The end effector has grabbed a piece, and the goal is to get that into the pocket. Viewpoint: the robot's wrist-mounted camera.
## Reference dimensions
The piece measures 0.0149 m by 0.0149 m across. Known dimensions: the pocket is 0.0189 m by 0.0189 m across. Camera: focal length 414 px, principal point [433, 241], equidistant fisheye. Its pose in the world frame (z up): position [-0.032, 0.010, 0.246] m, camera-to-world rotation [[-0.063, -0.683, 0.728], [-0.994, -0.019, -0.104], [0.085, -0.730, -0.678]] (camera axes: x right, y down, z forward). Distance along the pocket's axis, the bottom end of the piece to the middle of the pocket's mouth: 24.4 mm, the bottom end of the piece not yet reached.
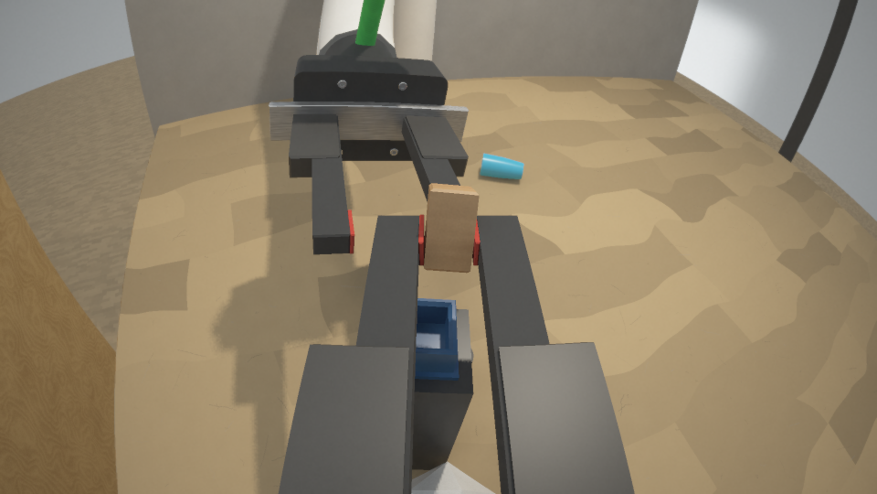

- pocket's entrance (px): [423, 323]
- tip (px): [445, 265]
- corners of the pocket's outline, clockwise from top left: [398, 302], [448, 305], [449, 346], [395, 344]
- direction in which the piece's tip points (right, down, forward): [-0.09, 0.96, 0.25]
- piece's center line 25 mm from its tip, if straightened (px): [454, 205]
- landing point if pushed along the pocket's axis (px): [438, 309]
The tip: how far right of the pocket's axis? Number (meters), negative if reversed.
+0.0050
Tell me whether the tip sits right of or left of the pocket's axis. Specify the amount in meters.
right, 0.0050 m
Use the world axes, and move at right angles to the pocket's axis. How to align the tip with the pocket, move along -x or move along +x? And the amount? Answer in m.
-x, 0.0065 m
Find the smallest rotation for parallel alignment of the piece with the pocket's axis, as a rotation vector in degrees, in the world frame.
[-3, -28, 0]
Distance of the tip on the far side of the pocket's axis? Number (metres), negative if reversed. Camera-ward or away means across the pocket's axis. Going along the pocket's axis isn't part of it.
+0.0074
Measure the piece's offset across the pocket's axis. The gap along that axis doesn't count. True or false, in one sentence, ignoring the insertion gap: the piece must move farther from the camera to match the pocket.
False, it must not move farther from the camera.
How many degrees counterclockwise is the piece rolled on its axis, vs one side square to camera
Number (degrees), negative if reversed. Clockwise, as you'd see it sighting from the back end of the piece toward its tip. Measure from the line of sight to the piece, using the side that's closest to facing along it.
+6
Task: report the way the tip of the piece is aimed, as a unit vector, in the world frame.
[-0.47, 0.04, -0.88]
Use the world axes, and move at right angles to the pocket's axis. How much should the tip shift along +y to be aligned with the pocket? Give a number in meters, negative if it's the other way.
+0.0061
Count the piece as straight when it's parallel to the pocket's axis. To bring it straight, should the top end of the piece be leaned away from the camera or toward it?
Lean it 28 degrees toward the camera.
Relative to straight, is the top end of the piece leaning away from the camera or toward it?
It leans 28 degrees away from the camera.
